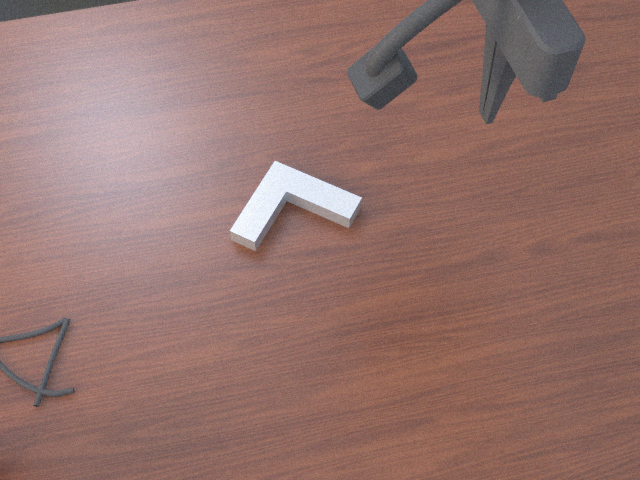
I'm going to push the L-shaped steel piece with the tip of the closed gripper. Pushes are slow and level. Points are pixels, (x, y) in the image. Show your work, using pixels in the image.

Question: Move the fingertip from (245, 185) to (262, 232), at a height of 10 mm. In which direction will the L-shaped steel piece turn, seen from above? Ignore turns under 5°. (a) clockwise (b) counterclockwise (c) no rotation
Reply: Center of mass: (290, 202)
Looking along the push, its line passes 36 mm right of the center of mass.
Pushing on the right turns it counterclockwise.
Answer: b
